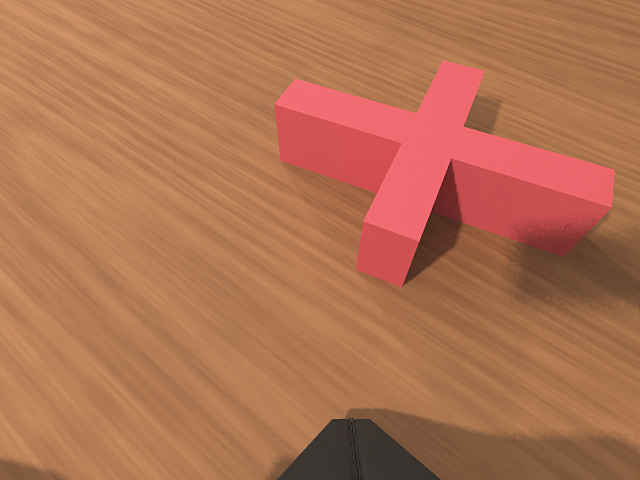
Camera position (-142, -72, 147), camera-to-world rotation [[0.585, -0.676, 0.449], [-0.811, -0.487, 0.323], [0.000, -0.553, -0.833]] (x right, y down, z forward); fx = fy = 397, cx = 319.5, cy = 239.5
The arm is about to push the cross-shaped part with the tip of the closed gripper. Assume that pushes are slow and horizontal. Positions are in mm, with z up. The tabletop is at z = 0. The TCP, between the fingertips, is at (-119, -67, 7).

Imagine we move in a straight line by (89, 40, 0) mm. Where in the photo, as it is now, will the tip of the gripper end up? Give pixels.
(386, 195)

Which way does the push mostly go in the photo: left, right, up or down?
up

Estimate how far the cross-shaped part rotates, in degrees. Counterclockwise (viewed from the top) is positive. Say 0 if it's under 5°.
-8
